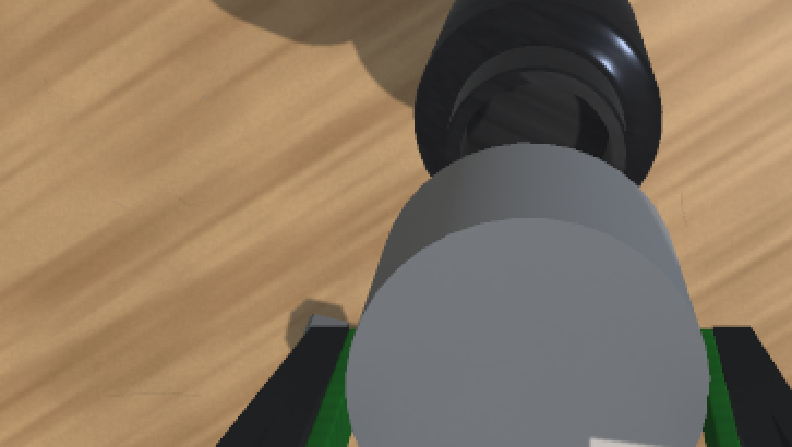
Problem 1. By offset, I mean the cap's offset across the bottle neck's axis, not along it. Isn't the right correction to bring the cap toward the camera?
No

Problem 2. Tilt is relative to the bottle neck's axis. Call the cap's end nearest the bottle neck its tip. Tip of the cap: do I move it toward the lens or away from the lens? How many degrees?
Toward the lens, 2°

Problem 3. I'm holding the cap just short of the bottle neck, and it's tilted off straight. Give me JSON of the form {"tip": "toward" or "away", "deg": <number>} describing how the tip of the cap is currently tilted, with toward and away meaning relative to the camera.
{"tip": "away", "deg": 2}

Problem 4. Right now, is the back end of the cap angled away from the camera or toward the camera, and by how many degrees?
Toward the camera, 2 degrees
